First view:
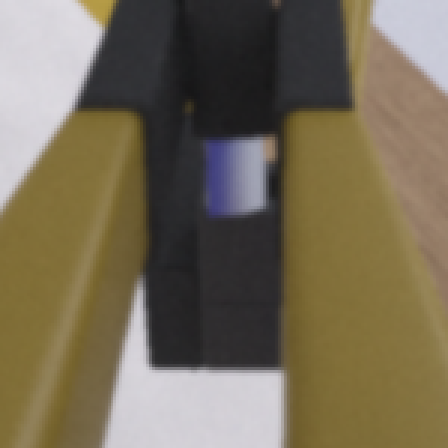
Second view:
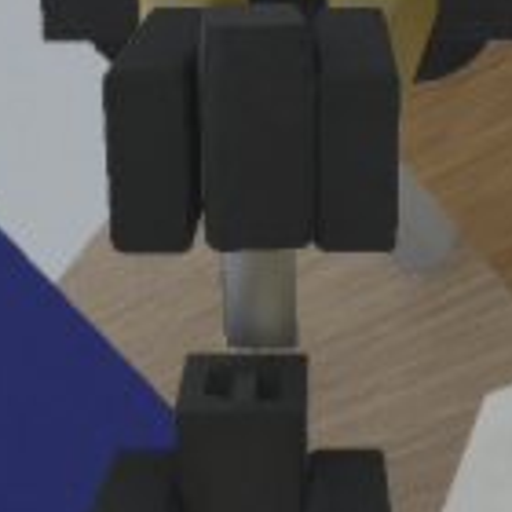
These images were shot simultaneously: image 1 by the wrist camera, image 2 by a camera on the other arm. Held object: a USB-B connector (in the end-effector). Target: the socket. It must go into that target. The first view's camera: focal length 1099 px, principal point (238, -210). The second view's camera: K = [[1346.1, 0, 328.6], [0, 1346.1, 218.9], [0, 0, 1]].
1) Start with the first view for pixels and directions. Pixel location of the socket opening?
(247, 186)
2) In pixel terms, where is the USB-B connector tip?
(235, 198)
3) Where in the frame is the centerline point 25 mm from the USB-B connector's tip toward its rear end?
(230, 21)
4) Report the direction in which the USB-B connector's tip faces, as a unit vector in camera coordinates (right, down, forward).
[0.02, 0.98, 0.20]
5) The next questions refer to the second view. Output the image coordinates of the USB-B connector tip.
(259, 335)
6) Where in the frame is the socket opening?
(244, 380)
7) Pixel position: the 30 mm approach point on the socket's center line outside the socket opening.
(237, 94)
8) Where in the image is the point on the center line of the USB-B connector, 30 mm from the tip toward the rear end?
(253, 56)
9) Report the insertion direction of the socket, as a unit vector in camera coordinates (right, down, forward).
[0.00, 0.94, 0.33]
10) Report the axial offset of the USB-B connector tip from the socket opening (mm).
2.1 mm
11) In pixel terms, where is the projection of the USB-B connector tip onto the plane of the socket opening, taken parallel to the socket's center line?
(259, 353)
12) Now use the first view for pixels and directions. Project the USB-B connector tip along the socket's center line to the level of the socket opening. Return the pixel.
(235, 212)
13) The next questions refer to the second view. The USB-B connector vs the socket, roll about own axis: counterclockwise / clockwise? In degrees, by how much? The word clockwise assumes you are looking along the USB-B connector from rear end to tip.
Counterclockwise, 7.3°
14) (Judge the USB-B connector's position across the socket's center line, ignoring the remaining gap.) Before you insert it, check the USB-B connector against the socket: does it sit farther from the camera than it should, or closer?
Farther
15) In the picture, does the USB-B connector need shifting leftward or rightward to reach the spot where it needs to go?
It needs shifting leftward.
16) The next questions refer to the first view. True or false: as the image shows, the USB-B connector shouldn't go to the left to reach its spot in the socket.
True
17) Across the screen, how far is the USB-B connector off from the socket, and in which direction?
1.7 mm to the left
